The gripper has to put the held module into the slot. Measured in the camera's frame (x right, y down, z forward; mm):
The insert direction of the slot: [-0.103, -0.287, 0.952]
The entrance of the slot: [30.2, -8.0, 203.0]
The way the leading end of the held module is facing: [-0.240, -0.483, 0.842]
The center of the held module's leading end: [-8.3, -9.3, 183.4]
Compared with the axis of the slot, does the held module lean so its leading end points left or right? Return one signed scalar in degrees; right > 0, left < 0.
-8

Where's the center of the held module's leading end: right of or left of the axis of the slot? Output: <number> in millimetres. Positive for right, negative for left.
-40.2

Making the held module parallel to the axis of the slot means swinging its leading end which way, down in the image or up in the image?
down

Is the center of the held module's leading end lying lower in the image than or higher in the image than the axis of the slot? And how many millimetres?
higher, 6.9 mm
